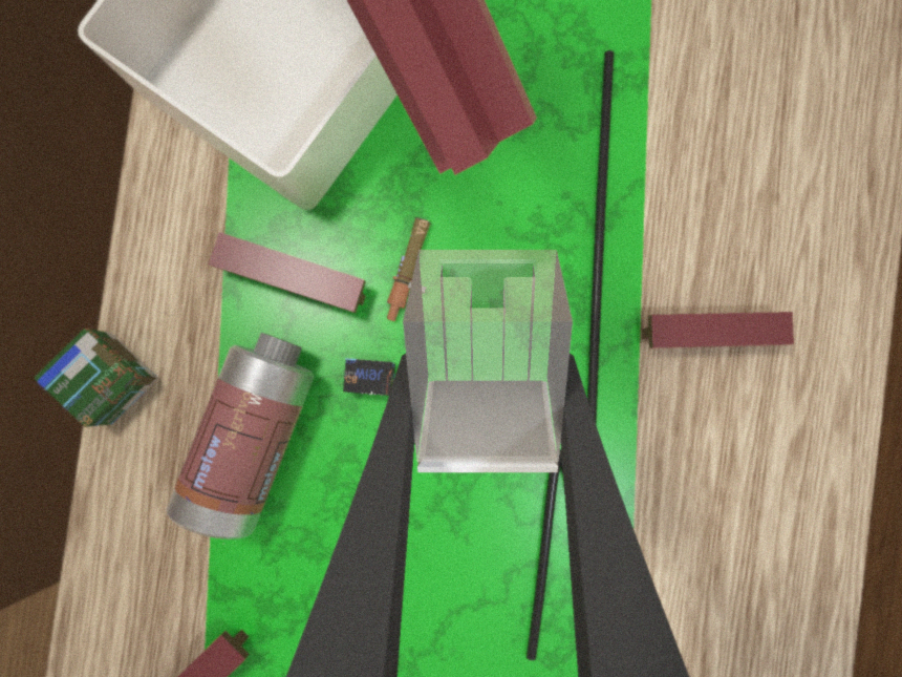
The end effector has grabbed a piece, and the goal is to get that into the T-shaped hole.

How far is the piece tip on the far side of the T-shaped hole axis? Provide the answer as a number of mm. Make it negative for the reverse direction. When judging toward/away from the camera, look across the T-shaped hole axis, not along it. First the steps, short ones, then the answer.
Tip at [481, 153], T-shaped hole at [487, 281]
Gap along the axis ≈ 27.7 mm
Pushed straight in, it lands at [482, 286]
Its miss has a component of 4.6 px to the near side
Scale that way ≈ 2.19 px/mm
Offset = 4.6 / 2.19 = 2.1 mm
=> -2.1

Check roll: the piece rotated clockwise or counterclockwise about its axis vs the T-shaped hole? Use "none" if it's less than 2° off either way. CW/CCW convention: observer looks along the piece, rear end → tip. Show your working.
Across its tip, its midline runs from [435, 178] to [531, 127]
Matched to the T-shaped hole, that would run from [434, 180] to [531, 126]
So it's rolled about 9° clockwise
=> Clockwise

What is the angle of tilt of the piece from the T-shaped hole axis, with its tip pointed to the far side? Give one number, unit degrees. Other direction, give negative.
-9

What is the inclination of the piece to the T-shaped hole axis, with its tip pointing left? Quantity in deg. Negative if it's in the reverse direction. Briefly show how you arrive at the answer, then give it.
Tip at [481, 153]
20 mm back along its center line: [427, 44]
If it were straight, that would be at [480, 29]
The difference has a component of 55.0 px left
At about 5.93 px/mm, that's 55.0 / 5.93 = 9.3 mm
Its rear end leans asin(9.3 / 20) = 28° that way, so its tip points right
=> -28
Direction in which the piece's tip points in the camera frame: [0.46, 0.78, 0.41]
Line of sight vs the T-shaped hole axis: 62°
